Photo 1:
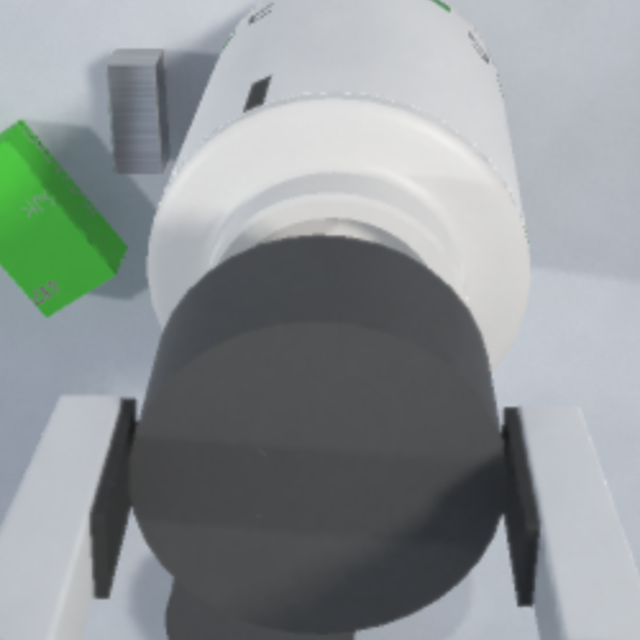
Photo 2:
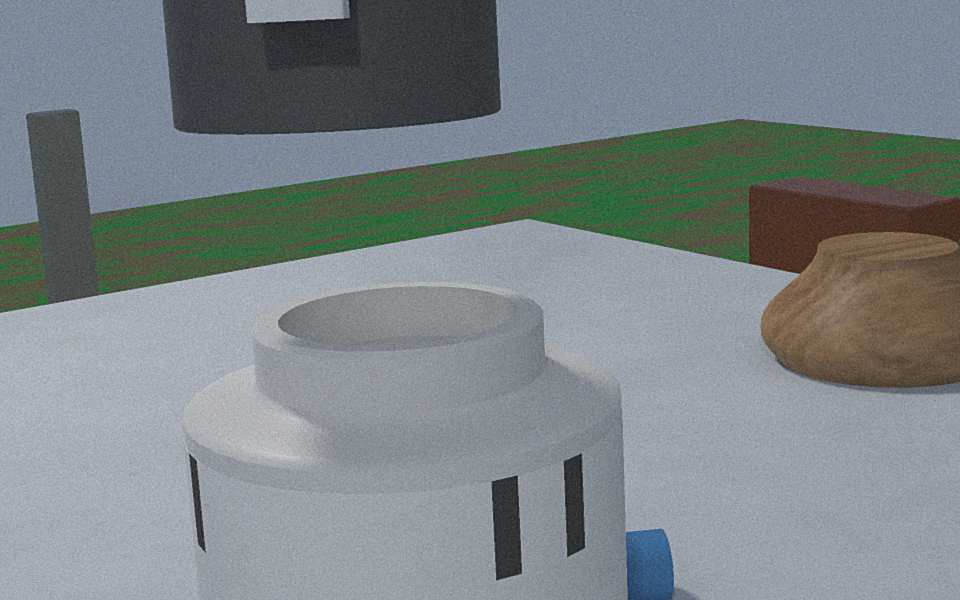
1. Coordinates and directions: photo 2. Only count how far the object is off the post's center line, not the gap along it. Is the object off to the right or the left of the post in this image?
The left

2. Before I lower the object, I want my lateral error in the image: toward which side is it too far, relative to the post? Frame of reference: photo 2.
The left.

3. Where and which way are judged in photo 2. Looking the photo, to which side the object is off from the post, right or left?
Left

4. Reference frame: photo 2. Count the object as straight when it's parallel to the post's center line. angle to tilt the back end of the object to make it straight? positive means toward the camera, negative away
+2°

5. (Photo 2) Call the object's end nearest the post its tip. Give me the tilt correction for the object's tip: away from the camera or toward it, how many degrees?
Away from the camera, 2°

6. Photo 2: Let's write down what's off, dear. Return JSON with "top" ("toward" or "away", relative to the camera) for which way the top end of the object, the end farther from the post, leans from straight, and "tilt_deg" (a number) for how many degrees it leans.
{"top": "away", "tilt_deg": 2}
